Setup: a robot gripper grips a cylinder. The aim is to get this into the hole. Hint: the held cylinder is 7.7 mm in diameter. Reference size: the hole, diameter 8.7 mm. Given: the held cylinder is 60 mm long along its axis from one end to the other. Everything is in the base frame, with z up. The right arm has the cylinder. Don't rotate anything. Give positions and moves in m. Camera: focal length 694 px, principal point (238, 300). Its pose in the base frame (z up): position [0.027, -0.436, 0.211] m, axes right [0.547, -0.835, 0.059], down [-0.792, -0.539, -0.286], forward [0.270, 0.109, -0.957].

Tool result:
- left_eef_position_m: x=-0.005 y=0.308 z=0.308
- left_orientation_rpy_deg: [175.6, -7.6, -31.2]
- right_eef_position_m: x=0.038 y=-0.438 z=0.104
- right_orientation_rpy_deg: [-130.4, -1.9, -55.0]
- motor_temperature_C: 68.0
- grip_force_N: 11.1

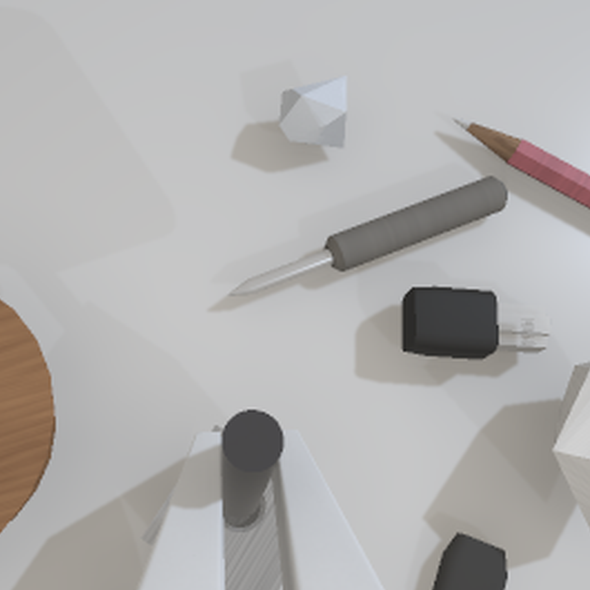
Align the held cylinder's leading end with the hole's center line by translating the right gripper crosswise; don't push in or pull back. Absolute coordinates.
x=0.037 y=-0.439 z=0.104
